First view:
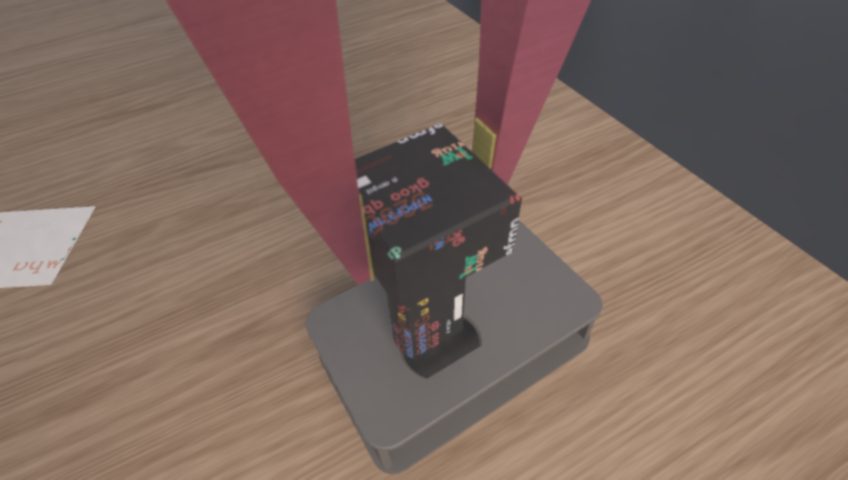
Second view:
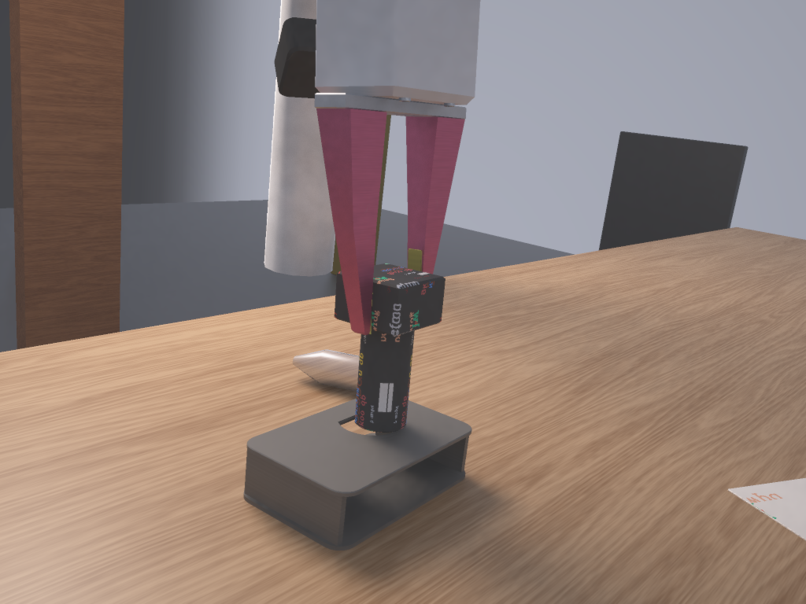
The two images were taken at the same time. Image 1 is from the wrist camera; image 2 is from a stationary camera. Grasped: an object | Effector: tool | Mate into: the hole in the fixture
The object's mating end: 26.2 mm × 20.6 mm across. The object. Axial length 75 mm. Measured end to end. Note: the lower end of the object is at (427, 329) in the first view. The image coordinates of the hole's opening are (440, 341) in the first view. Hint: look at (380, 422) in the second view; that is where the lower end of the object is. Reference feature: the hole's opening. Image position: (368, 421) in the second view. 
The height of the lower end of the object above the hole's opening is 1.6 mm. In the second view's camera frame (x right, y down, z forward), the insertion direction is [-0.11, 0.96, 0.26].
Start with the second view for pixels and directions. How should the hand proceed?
Shift the object 5.8 mm left and 2.3 mm farther from the camera. Then guide it straight in.
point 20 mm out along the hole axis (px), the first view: (438, 311)
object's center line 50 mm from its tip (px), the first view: (423, 244)
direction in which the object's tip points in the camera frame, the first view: [0.03, 0.65, 0.76]
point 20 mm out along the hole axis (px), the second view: (372, 384)
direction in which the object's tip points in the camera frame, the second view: [-0.08, 0.97, 0.24]
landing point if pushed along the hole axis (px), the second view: (379, 425)
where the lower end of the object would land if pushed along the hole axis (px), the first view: (427, 331)
